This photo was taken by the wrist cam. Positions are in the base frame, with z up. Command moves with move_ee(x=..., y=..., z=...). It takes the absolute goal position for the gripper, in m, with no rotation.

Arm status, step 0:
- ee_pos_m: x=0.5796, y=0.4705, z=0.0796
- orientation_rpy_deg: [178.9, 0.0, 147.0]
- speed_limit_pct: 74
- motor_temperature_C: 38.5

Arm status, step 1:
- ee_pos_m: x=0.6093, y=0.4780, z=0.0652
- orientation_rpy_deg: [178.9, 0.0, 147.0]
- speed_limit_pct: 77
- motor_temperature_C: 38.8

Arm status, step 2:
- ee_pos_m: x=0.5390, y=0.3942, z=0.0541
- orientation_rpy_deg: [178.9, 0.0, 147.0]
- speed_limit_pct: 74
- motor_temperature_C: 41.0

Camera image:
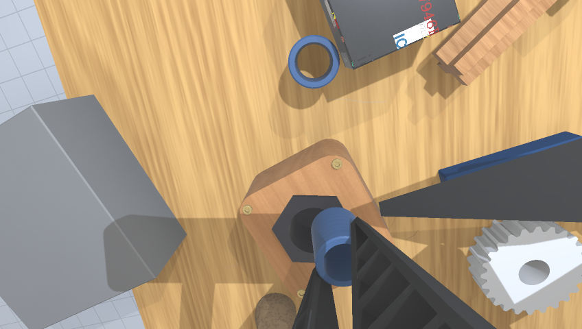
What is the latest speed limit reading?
74%
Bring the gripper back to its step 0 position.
move_ee(x=0.5796, y=0.4705, z=0.0796)
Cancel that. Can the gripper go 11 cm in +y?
move_ee(x=0.5390, y=0.5042, z=0.0541)
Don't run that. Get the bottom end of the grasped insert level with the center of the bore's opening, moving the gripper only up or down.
move_ee(x=0.5390, y=0.3942, z=0.0506)
